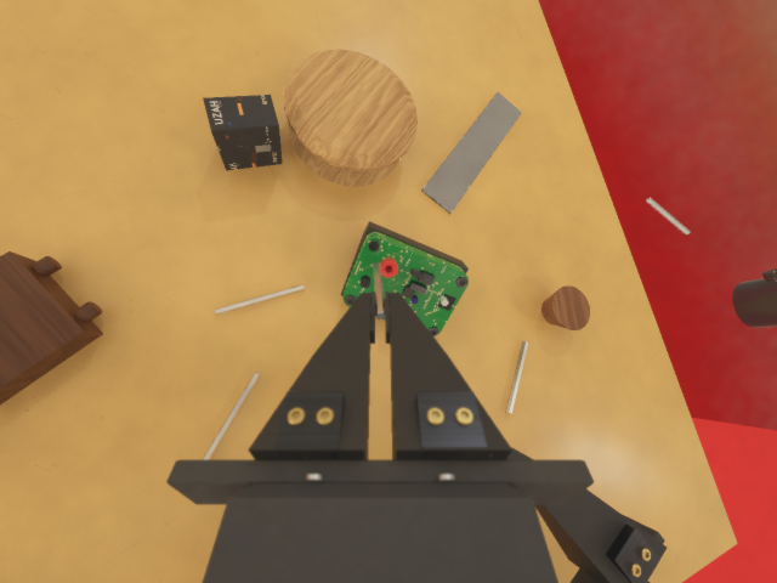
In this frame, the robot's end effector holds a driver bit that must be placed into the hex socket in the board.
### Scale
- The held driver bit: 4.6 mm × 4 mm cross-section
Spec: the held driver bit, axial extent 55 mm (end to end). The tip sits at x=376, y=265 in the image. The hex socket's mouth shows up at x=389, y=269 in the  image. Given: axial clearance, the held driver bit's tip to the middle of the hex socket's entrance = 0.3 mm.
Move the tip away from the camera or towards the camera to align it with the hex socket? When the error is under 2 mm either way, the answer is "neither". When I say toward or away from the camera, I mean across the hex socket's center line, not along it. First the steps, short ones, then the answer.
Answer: Tip at x=376, y=265, hex socket at x=389, y=269
Gap along the axis ≈ 0.3 mm
Pushed straight in, it lands at x=376, y=264
Its miss has a component of 5.6 px towards the camera
Scale that way ≈ 1.62 px/mm
Offset = 5.6 / 1.62 = 3.5 mm
=> Away

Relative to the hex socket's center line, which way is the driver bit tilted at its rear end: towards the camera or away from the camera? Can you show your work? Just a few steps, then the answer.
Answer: If it were straight, the driver bit would be seen about 19° from end-on
It's seen about 24° from end-on
Its rear end leans 24 - 19 = 5° away from the camera, so its tip points towards the camera
=> Away

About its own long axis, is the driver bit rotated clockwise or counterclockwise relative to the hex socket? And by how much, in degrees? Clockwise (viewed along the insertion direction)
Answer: Can't tell exactly from this view: probably between 28° clockwise and 11° counterclockwise. A closer look or another angle would help.

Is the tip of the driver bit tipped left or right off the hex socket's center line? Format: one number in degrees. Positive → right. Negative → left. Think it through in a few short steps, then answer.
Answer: Tip at x=376, y=265
50 mm back along its center line: x=380, y=310
If it were straight, that would be at x=377, y=301
The difference has a component of 2.8 px right
At about 2.26 px/mm, that's 2.8 / 2.26 = 1.2 mm
Its rear end leans asin(1.2 / 50) = 1° that way, so its tip points left
=> -1

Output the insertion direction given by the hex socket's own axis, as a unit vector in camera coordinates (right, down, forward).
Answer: [-0.01, -0.41, 0.91]

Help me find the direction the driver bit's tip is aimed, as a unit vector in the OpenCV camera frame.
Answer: [-0.04, -0.48, 0.88]
